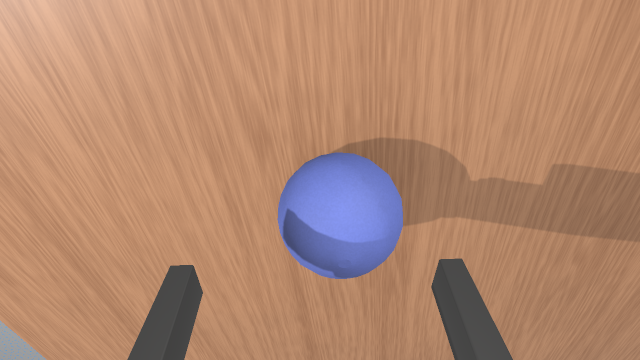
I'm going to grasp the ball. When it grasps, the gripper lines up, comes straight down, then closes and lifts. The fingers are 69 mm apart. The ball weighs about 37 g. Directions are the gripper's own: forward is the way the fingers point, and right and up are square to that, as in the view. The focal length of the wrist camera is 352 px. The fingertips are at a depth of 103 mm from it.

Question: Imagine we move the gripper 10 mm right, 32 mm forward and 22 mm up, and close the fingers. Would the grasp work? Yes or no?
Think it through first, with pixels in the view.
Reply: Open fingertips: (238, 156) and (448, 151)
Their height above the table: 31 mm
Way in: clear.
Between the pads: nothing. They close 3 mm to the side of it.
Answer: No
